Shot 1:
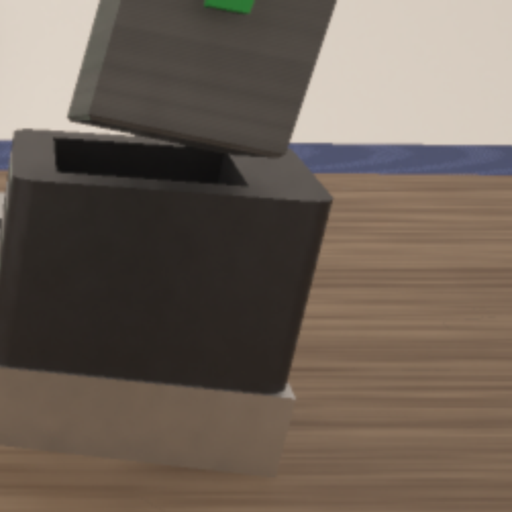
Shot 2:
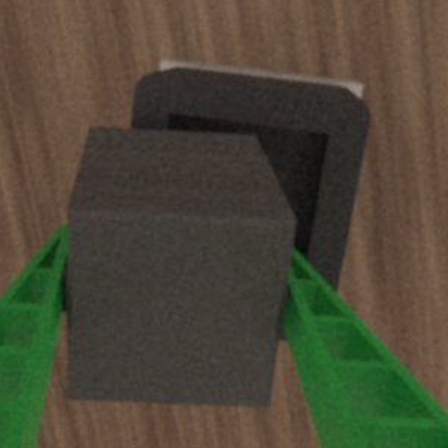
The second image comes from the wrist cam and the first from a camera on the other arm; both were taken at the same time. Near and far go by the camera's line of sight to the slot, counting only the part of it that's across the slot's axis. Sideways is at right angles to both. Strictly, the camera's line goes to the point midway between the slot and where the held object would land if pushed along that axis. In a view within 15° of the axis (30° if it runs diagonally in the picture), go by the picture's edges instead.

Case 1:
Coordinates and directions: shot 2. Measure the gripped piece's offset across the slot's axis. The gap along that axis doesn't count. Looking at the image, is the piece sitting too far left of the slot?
Yes
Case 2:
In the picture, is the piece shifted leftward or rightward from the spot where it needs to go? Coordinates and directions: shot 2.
It's shifted leftward.
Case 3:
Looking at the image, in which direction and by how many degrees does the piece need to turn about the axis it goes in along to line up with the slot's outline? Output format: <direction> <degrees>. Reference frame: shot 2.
clockwise 2.4
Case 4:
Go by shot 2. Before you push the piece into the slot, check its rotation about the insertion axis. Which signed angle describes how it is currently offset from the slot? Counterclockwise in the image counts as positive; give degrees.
+2.4°
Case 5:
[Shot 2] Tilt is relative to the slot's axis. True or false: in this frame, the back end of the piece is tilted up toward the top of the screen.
False
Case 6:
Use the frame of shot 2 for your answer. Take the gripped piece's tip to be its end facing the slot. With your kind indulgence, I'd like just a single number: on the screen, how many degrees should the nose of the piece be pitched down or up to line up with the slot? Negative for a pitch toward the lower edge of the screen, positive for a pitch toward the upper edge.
-8.9°
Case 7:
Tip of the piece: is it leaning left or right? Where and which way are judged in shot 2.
Left.
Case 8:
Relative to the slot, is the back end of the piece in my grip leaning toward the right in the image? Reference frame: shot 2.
Yes
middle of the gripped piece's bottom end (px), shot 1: (166, 138)
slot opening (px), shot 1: (144, 160)
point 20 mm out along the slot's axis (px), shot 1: (161, 67)
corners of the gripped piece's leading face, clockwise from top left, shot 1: (70, 121), (91, 119), (278, 158), (234, 155)
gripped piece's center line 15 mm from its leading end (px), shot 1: (189, 65)
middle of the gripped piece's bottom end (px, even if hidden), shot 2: (167, 206)
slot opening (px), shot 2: (236, 201)
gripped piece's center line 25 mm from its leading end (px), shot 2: (170, 249)
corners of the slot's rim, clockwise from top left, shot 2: (168, 113), (329, 133), (302, 287), (152, 263)
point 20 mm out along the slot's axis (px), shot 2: (230, 219)
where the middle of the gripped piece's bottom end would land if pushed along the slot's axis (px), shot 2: (172, 200)
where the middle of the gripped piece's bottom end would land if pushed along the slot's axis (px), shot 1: (159, 176)
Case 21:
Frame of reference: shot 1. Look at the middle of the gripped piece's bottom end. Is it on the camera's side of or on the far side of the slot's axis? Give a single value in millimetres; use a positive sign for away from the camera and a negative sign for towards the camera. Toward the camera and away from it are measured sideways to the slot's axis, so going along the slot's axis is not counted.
-15.8
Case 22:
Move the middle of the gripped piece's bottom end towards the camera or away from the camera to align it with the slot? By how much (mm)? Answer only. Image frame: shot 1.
15.8 mm away
